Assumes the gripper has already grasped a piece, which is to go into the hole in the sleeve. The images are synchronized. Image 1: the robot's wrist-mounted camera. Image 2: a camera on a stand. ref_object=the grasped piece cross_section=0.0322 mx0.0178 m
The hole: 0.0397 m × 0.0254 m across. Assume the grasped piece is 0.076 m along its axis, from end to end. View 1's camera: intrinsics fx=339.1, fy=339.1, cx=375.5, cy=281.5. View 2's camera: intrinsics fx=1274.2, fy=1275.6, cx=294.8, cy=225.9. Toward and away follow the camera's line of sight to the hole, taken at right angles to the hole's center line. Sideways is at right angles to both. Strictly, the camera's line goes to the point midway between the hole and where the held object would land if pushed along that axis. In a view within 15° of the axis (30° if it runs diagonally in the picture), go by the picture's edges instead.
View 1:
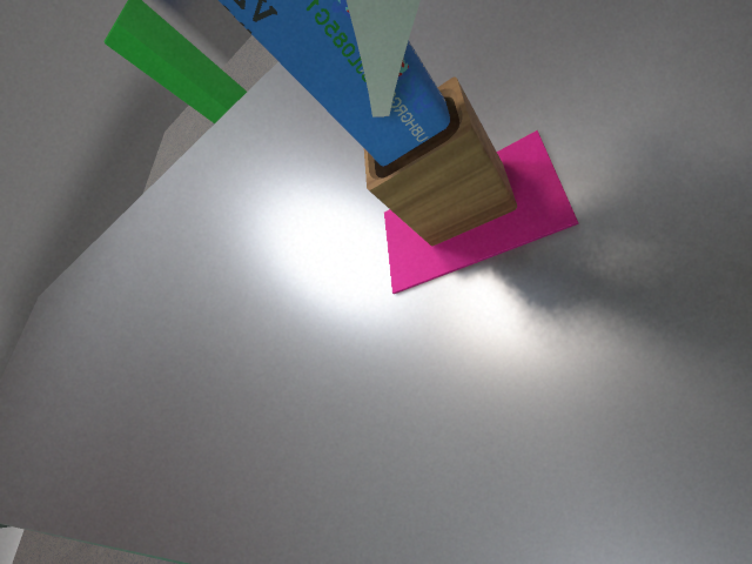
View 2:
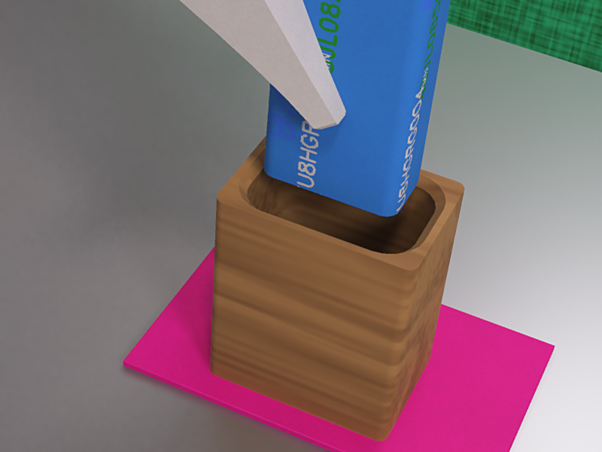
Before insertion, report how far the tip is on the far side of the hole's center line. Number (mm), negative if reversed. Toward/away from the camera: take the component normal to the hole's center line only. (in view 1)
-3.1
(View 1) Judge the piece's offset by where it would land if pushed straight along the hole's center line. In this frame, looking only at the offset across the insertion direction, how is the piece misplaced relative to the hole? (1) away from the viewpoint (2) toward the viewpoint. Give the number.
2
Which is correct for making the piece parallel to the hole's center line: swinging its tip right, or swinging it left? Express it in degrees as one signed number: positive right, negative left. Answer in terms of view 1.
0
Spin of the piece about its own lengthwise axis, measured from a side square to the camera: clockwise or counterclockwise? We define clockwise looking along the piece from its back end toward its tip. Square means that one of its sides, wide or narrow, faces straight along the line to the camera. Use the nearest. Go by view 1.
clockwise
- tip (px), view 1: x=411, y=133
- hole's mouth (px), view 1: x=410, y=135
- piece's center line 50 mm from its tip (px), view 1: x=322, y=20
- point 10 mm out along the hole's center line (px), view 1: x=396, y=118
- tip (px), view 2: x=341, y=175
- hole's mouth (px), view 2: x=342, y=192
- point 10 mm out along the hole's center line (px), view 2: x=346, y=156
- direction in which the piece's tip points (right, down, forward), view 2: [-0.07, 0.75, 0.66]
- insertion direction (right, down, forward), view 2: [-0.07, 0.75, 0.66]
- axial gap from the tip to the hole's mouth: 2.1 mm
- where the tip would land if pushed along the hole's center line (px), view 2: x=340, y=182
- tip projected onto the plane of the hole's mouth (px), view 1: x=414, y=137
